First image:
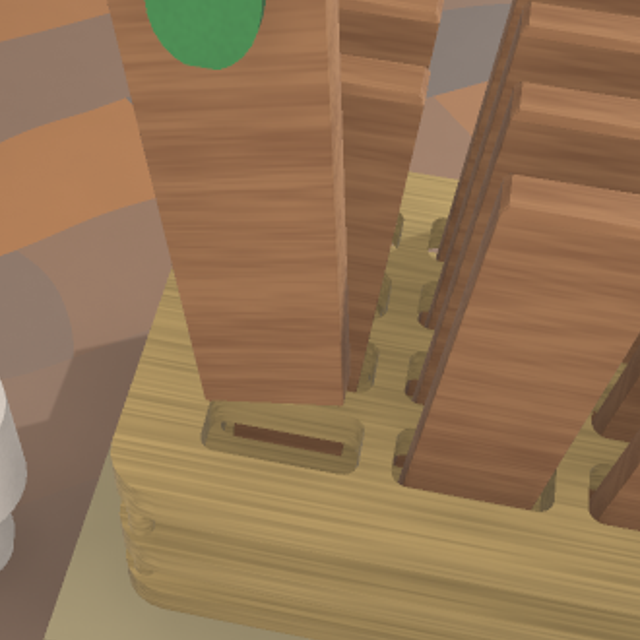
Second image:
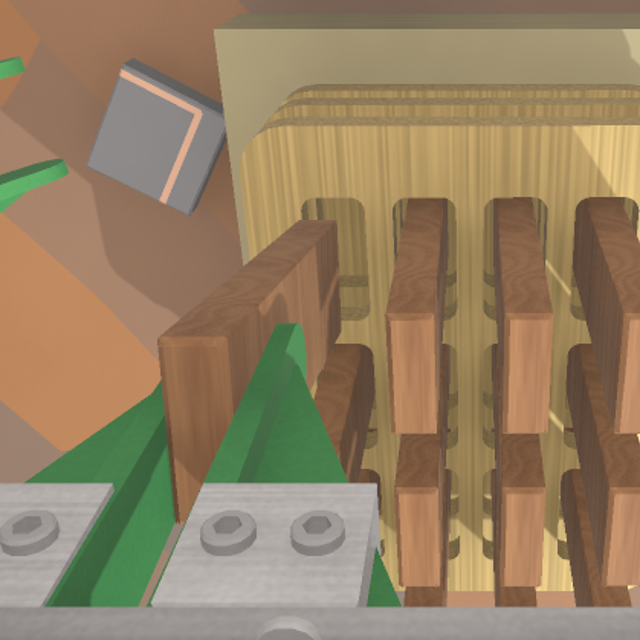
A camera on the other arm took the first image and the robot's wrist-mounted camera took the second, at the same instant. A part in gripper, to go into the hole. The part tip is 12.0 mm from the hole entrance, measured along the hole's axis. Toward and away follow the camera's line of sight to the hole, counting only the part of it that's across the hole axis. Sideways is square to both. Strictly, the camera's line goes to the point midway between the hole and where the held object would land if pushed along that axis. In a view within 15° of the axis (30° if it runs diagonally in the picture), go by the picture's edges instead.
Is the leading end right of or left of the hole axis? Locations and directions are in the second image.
left
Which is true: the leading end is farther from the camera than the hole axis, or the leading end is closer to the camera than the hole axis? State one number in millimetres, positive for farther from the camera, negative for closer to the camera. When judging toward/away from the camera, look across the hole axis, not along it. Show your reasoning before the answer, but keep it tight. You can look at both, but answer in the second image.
The second image: leading end at [320, 276], hole at [336, 261]
The first image: leading end at [277, 388], hole at [282, 433]
Let g be the gap along the axis, d the offset away from the second image's camera, and s the offset to the right in the second image
s ≈ -2.0 mm
In the second image it looks 3.9 mm out along the axis: 0.41 g + 0.91 d + 0.01 s = 3.9
In the first image it looks 6.8 mm out along the axis: 0.66 g - 0.34 d + 0.67 s = 6.8
Solving: g = 11.8 mm, d = -1.0 mm
Final answer: -1.0
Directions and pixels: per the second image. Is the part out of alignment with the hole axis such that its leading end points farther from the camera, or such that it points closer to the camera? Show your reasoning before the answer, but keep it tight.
If it were straight, the part would be seen about 25° from end-on
It's seen about 16° from end-on
Its tail end leans 25 - 16 = 9° closer to the camera, so its leading end points farther from the camera
Final answer: farther
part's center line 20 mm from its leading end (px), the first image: [263, 284]
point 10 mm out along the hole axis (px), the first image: [288, 392]
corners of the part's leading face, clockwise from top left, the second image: [300, 221], [335, 221], [339, 329], [306, 328]
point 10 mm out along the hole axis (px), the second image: [330, 280]
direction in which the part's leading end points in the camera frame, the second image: [0.00, -0.27, 0.96]
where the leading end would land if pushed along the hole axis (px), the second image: [329, 253]
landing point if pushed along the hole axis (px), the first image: [271, 438]
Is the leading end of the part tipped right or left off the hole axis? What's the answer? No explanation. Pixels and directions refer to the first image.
right
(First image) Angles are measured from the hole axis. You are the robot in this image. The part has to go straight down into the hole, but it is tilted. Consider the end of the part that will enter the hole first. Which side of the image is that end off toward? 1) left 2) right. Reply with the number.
2
